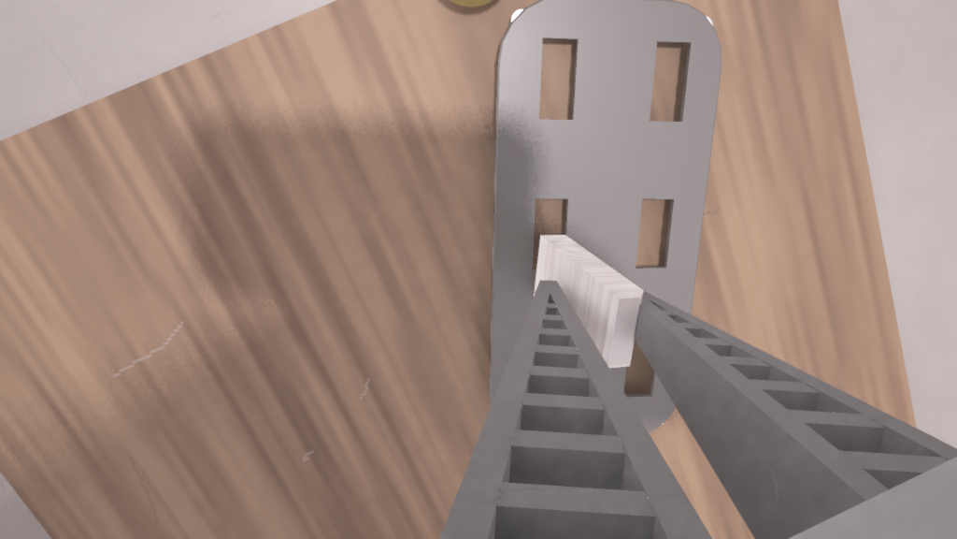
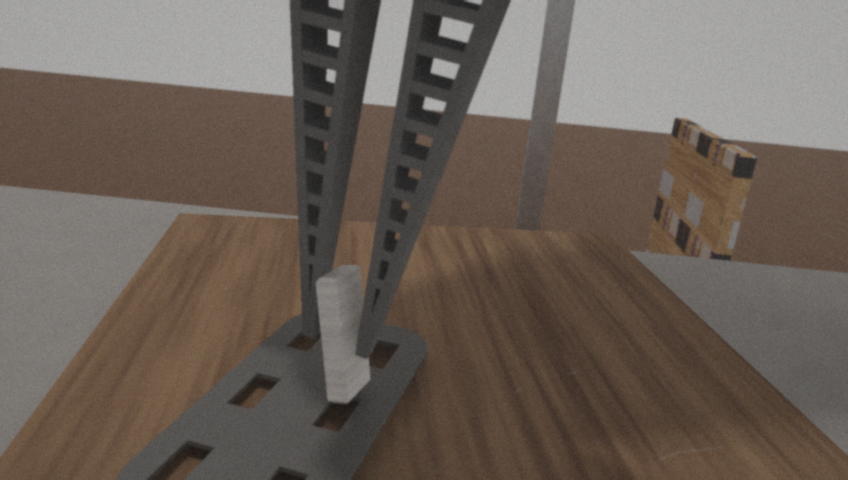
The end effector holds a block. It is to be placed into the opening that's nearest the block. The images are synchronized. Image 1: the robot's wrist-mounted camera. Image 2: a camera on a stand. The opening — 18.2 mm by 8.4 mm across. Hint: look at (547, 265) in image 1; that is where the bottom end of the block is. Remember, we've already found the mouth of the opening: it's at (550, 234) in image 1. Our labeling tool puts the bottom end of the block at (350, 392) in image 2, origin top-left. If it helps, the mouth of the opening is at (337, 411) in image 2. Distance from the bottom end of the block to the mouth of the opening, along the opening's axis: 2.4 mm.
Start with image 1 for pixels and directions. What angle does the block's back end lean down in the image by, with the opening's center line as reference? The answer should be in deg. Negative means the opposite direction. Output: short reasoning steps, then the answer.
Tip at (547, 265)
30 mm back along its center line: (603, 314)
If it were straight, that would be at (579, 303)
The difference has a component of 12.6 px down in the image
At about 4.62 px/mm, that's 12.6 / 4.62 = 2.7 mm
Its back end leans asin(2.7 / 30) = 5° that way, so its tip points up in the image
Answer: +5
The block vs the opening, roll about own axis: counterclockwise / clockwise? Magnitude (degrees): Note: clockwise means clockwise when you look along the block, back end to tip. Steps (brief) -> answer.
Across its tip, its midline runs from (544, 291) to (550, 237)
Matched to the opening, that would run from (545, 291) to (549, 237)
So it's rolled about 2° clockwise
Answer: Clockwise, 2°
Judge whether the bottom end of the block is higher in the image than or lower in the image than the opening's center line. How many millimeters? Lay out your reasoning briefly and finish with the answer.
Tip at (547, 265), opening at (550, 234)
Gap along the axis ≈ 2.4 mm
Pushed straight in, it lands at (545, 262)
Its miss has a component of 28.0 px down in the image
Scale that way ≈ 3.82 px/mm
Offset = 28.0 / 3.82 = 7.3 mm
Answer: Lower, 7.3 mm
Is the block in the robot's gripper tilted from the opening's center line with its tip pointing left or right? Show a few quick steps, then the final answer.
Tip at (547, 265)
30 mm back along its center line: (603, 314)
If it were straight, that would be at (579, 303)
The difference has a component of 26.1 px right
At about 4.77 px/mm, that's 26.1 / 4.77 = 5.5 mm
Its back end leans asin(5.5 / 30) = 11° that way, so its tip points left
Answer: Left
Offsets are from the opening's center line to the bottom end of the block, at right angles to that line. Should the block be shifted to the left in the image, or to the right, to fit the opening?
It should be shifted to the right.
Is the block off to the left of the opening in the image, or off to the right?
It's off to the left.
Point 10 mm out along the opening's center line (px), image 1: (559, 243)
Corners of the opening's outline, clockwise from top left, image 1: (535, 198), (568, 198), (564, 269), (532, 269)
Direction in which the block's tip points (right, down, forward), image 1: [-0.28, -0.35, 0.90]
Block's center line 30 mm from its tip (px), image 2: (341, 298)
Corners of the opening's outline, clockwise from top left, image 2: (336, 392), (362, 399), (338, 432), (311, 425)
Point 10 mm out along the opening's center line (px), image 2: (339, 382)
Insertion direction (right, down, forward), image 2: [-0.09, 0.94, 0.34]
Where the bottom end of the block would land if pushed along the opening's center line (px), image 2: (349, 399)
